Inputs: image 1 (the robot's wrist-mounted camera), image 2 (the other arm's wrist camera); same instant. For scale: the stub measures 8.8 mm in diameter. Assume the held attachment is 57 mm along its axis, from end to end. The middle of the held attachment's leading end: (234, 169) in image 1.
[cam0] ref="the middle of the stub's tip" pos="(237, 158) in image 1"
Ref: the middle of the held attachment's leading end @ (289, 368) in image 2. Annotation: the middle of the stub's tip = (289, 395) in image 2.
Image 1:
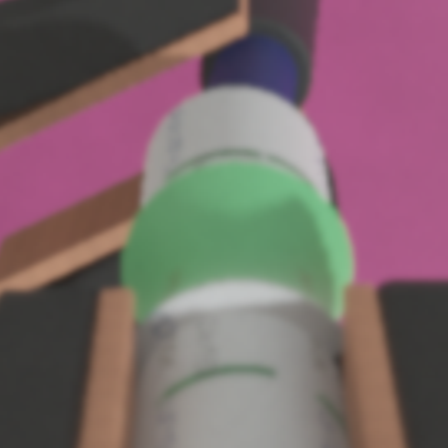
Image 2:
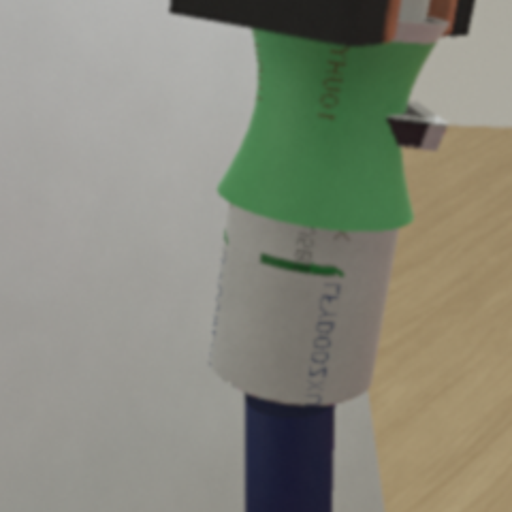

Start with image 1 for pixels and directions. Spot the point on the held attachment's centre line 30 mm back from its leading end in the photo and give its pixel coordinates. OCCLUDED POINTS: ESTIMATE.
(239, 371)

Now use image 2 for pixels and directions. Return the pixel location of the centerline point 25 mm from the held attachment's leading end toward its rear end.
(329, 109)

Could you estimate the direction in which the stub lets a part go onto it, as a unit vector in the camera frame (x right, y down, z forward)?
[-0.01, 0.96, 0.29]

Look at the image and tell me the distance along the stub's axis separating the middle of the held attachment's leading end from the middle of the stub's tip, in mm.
2.9 mm

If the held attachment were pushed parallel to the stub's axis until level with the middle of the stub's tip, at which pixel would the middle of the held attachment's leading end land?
(289, 395)

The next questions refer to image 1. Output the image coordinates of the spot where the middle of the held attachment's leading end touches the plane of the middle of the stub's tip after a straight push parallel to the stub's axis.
(237, 157)

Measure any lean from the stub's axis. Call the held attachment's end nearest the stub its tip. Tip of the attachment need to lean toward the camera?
No

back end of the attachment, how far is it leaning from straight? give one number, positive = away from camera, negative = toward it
+5°

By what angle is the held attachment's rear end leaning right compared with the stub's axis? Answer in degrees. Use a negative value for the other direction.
6

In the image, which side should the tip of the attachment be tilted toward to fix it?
Right
